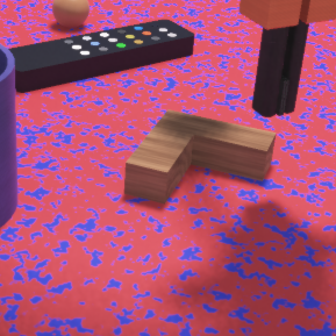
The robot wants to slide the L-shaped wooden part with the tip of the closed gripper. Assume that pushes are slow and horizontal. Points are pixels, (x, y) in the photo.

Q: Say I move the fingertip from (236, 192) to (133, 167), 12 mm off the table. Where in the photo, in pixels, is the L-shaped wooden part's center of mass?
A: (192, 151)

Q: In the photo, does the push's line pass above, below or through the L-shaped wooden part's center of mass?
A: Below it

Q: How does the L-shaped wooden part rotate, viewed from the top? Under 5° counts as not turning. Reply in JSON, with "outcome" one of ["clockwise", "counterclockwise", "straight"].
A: {"outcome": "clockwise"}
